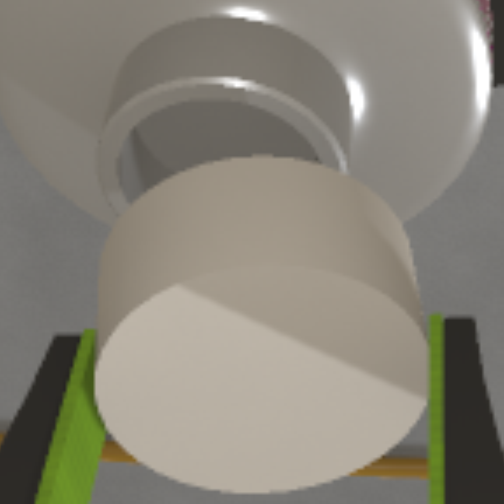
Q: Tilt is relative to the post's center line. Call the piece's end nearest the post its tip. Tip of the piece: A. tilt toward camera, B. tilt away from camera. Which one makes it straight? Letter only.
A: A
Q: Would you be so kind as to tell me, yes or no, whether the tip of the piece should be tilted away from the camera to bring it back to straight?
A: No
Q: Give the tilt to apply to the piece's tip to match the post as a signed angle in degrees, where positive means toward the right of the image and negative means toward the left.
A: +7°
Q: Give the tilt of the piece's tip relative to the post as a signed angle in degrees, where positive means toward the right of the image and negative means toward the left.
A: -7°
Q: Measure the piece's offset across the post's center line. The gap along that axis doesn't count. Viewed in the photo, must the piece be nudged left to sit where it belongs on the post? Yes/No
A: Yes
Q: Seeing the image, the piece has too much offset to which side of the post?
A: The right
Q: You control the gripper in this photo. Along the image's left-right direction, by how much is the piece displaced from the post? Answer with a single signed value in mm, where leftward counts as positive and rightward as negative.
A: -5 mm
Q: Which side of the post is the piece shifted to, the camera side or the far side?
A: The far side, 2 mm.
